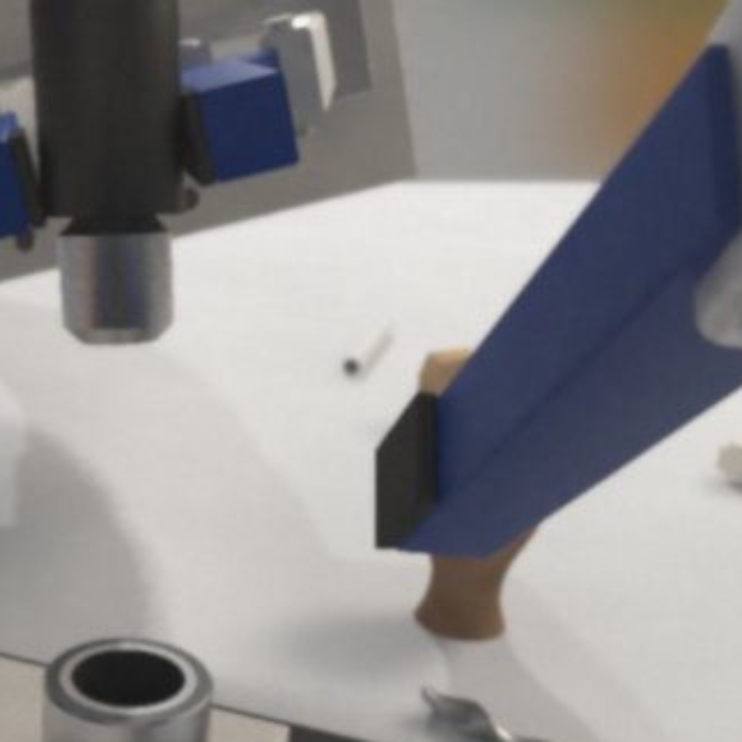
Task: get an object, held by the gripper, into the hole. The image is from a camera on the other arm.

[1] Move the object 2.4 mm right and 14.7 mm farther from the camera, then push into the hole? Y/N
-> No. That move goes the wrong way. Tilt the object's top 5° right and 9° closer to the camera, pivoting on its bottom. Move the object 2.4 mm right and 14.7 mm closer to the camera. Then slide it straight in.
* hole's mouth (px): (128, 677)
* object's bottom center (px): (119, 340)
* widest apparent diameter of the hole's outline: 115 px
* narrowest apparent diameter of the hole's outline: 59 px
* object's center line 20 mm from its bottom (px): (111, 160)
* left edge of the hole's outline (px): (70, 675)
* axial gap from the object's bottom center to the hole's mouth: 36.5 mm
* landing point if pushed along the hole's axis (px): (111, 618)
